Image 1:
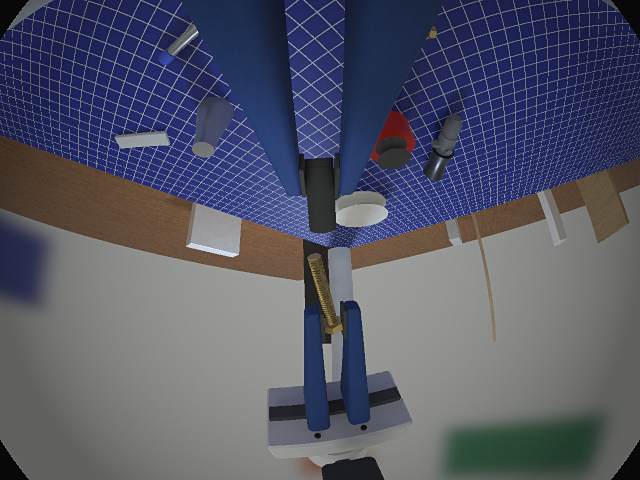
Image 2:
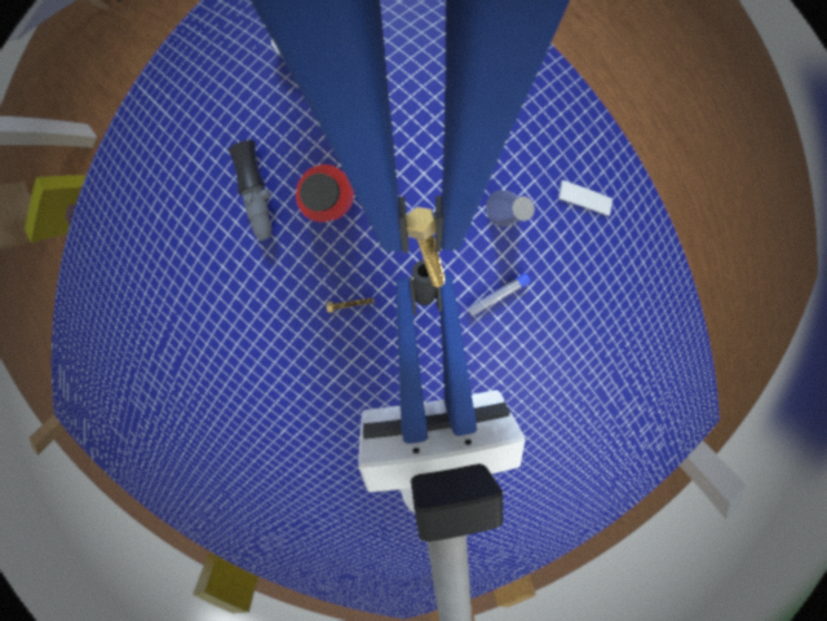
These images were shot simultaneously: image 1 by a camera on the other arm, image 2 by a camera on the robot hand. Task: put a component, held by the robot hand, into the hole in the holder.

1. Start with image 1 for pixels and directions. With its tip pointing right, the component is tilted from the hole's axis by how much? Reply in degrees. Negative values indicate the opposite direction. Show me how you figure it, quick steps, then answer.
Tip at (313, 256)
30 mm back along its center line: (328, 308)
If it were straight, that would be at (318, 312)
The difference has a component of 10.2 px right
At about 2.05 px/mm, that's 10.2 / 2.05 = 5.0 mm
Its back end leans asin(5.0 / 30) = 10° that way, so its tip points left
Answer: -10

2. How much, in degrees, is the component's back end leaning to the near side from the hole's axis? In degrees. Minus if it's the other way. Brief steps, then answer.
Tip at (313, 256)
30 mm back along its center line: (328, 308)
If it were straight, that would be at (318, 312)
The difference has a component of 2.6 px to the far side
At about 1.19 px/mm, that's 2.6 / 1.19 = 2.2 mm
Its back end leans asin(2.2 / 30) = 4° that way, so its tip points to the near side
Answer: -4

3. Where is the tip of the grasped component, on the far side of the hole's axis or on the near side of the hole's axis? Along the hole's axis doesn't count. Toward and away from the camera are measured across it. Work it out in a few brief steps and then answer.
Image 1: tip at (313, 256), hole at (322, 229)
Image 2: tip at (438, 281), hole at (424, 270)
Let g be the gap along the axis, d the offset away from image 1's camera, and s the offset to the right in image 1
s ≈ -4.8 mm
In image 1 it looks 11.1 mm out along the axis: 0.96 g - 0.28 d - 0.01 s = 11.1
In image 2 it looks -4.7 mm out along the axis: 0.45 g + 0.89 d - 0.11 s = -4.7
Solving: g = 8.5 mm, d = -10.2 mm
Answer: near side

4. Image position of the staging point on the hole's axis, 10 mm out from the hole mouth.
(324, 249)

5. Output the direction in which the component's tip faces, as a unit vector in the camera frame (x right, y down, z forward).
[-0.22, -0.89, -0.39]

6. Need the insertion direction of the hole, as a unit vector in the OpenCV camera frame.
[-0.06, -0.94, -0.32]

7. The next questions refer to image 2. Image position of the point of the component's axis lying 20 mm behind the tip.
(431, 257)

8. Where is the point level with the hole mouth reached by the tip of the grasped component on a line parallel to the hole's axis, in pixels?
(437, 288)

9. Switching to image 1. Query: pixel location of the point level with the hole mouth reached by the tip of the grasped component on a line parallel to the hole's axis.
(312, 237)

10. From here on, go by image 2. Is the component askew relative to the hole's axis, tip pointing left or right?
right
